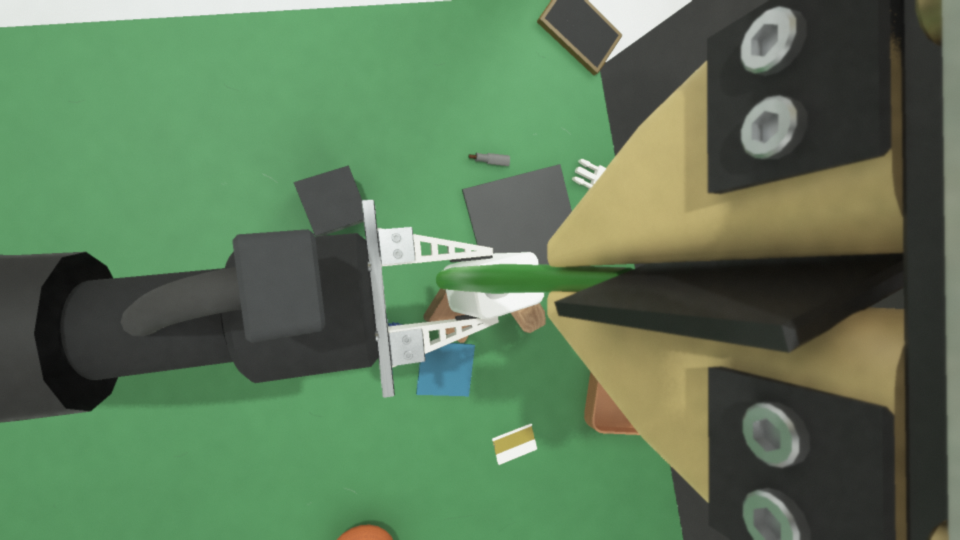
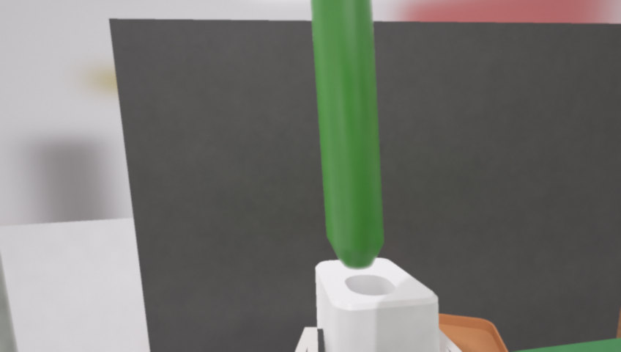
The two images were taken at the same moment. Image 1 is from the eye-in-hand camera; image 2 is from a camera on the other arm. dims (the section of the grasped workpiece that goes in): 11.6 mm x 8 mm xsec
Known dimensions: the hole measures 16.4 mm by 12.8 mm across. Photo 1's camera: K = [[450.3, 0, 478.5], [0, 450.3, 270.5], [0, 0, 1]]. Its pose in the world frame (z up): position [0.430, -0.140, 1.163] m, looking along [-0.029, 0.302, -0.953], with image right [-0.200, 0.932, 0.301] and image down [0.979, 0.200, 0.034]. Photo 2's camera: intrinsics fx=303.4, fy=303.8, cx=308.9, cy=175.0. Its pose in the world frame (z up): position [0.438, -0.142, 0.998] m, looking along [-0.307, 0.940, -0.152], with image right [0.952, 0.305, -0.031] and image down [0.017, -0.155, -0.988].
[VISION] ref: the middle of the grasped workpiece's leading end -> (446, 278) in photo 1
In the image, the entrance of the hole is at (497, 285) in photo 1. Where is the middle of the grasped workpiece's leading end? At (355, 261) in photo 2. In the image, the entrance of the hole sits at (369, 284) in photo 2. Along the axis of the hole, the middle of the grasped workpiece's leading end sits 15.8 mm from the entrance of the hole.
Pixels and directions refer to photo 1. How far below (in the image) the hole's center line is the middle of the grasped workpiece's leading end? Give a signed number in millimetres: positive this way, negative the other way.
-1.2
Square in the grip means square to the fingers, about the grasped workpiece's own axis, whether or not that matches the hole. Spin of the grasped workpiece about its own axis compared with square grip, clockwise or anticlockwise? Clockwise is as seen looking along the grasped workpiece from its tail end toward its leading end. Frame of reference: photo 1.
anticlockwise
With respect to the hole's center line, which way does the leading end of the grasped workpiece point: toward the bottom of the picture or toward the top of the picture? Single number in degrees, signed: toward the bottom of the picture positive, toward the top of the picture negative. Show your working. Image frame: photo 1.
Leading end at (446, 278)
50 mm back along its center line: (487, 278)
If it were straight, that would be at (504, 283)
The difference has a component of 3.1 px toward the top of the picture
At about 3.08 px/mm, that's 3.1 / 3.08 = 1.0 mm
Its tail end leans asin(1.0 / 50) = 1° that way, so its leading end points toward the bottom of the picture
So: 1
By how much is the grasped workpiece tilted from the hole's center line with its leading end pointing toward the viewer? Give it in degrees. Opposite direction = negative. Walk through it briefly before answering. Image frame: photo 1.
Leading end at (446, 278)
50 mm back along its center line: (487, 278)
If it were straight, that would be at (504, 283)
The difference has a component of 16.8 px toward the viewer
At about 2.7 px/mm, that's 16.8 / 2.7 = 6.2 mm
Its tail end leans asin(6.2 / 50) = 7° that way, so its leading end points away from the viewer
So: -7
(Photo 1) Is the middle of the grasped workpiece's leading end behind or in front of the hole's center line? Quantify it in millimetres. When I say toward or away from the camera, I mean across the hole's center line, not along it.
in front, 34.0 mm
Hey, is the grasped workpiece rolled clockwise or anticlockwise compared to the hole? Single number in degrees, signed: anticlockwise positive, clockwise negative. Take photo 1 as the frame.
6
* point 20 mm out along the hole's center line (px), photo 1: (519, 287)
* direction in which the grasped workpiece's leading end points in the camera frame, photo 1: [-0.33, 0.01, 0.94]
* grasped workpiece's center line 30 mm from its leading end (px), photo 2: (344, 77)
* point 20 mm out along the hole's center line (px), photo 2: (366, 211)
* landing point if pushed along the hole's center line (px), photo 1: (433, 277)
